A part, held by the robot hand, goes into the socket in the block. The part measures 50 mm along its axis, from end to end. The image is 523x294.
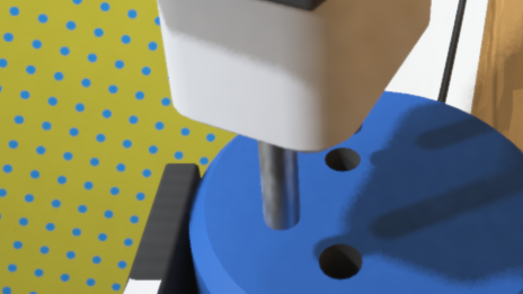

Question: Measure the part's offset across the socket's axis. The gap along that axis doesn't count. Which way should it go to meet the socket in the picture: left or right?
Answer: Right
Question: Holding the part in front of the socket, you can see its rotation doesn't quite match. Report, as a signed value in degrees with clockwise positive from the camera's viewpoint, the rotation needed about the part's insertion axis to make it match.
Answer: -23 degrees
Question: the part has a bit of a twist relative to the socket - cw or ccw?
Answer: cw
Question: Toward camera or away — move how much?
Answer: 1 mm away from the camera.
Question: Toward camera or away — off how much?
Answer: 1 mm toward the camera.
